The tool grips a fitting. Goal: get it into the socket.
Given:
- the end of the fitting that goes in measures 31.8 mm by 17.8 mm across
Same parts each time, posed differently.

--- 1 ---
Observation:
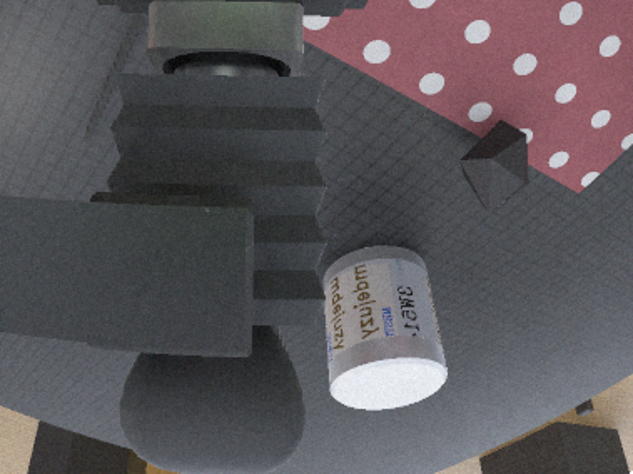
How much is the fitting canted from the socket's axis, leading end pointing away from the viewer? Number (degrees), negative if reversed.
0
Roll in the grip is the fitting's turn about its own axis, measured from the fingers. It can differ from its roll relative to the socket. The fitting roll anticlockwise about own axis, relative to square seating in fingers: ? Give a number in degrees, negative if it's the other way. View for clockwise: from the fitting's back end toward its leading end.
0
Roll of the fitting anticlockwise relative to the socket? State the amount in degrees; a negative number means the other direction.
0
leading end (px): (227, 86)
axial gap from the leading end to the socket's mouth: 0.5 mm

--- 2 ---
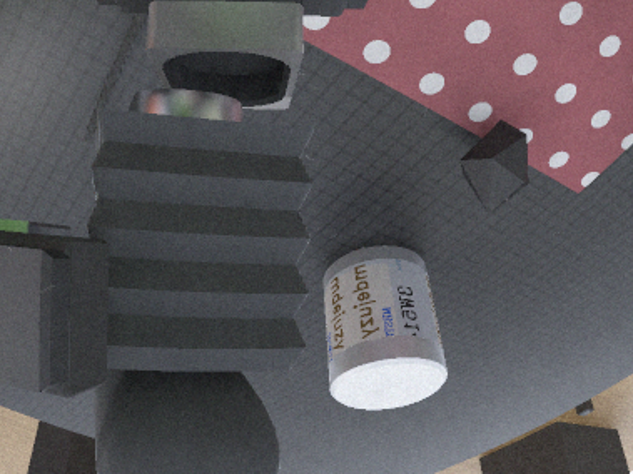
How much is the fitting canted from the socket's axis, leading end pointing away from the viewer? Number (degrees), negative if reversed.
-2
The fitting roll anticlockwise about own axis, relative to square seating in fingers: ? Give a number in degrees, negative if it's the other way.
-29
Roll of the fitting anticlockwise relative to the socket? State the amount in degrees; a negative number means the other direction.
-15
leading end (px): (180, 109)
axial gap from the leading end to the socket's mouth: 5.6 mm

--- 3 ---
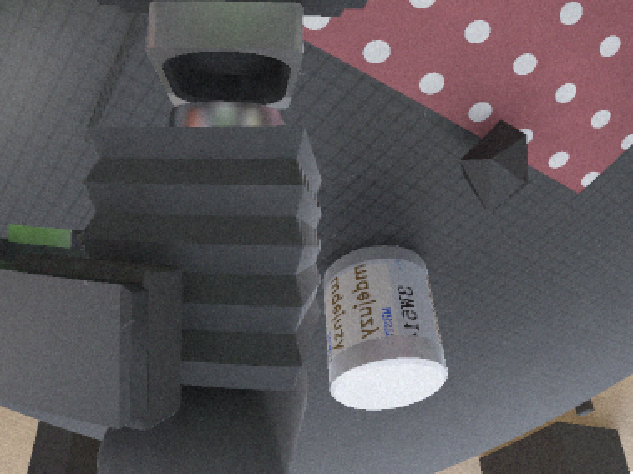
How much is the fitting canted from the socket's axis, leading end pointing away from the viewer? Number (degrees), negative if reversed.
0
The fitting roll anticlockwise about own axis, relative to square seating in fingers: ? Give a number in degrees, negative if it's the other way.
-8
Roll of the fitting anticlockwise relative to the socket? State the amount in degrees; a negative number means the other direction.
9
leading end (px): (233, 123)
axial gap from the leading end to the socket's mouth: 7.8 mm

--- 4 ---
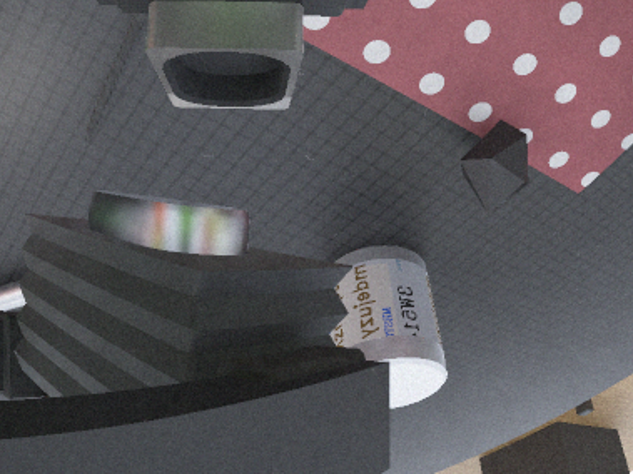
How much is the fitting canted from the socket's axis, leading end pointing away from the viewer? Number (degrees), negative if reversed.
-6
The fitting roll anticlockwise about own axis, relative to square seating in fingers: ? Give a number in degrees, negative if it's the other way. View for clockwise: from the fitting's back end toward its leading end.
4
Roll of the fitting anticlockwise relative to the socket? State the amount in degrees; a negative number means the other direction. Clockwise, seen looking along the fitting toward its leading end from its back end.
-42
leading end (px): (166, 200)
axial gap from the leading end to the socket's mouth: 21.1 mm

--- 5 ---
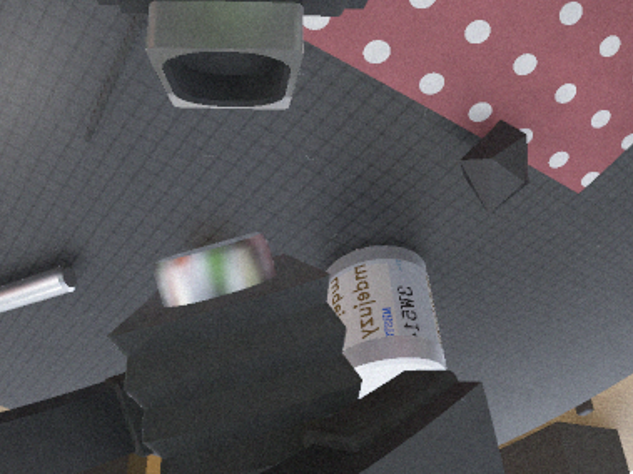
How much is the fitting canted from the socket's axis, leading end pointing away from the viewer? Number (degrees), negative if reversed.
-1
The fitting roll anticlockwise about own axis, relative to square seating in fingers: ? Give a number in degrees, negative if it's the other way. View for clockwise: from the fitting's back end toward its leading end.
31
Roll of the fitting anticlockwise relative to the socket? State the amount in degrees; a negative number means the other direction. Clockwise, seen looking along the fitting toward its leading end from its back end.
-2
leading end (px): (209, 246)
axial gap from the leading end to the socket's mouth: 28.5 mm

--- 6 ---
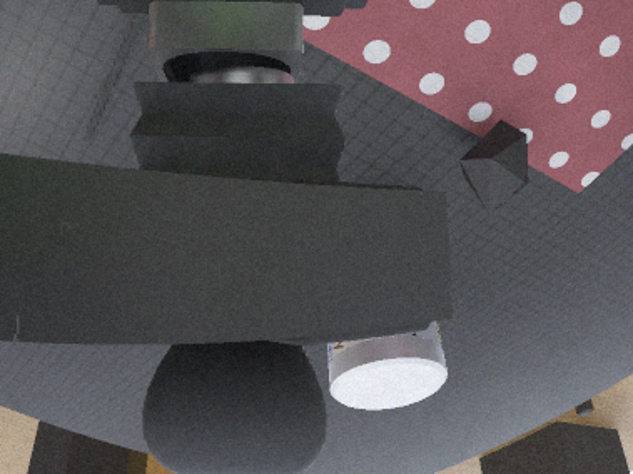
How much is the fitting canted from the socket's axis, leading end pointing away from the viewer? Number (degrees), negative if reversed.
0
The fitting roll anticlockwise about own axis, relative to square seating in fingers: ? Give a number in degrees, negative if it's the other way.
28
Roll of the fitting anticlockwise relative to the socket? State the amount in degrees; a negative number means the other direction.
0
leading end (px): (242, 91)
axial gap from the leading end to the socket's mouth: 1.4 mm

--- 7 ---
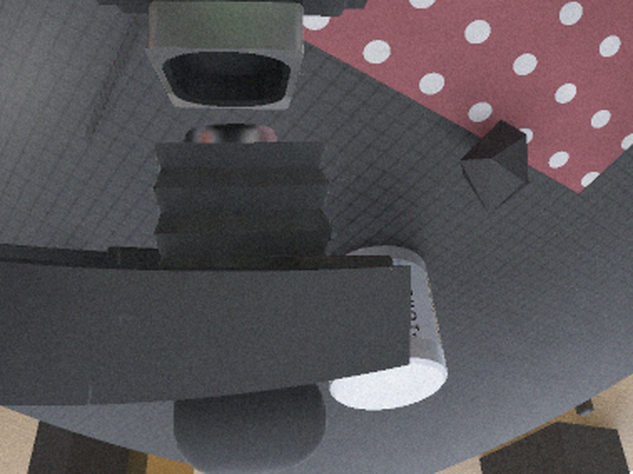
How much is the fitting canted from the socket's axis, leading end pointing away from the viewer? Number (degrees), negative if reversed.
3
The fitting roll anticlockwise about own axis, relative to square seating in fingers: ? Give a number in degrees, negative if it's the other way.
25
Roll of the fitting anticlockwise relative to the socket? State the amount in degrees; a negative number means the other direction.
-6
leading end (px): (227, 142)
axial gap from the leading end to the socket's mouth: 7.4 mm
